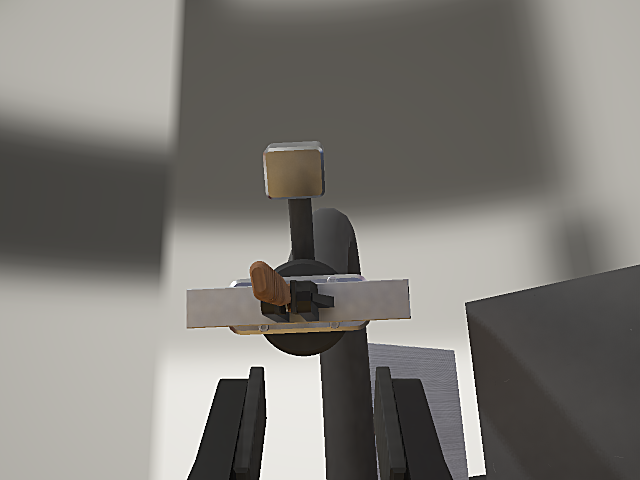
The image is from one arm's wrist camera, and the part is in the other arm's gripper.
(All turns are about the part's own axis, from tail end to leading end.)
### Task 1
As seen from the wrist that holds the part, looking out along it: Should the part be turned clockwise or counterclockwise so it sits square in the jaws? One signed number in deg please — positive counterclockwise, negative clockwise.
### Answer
9

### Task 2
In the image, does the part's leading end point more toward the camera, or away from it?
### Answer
Toward
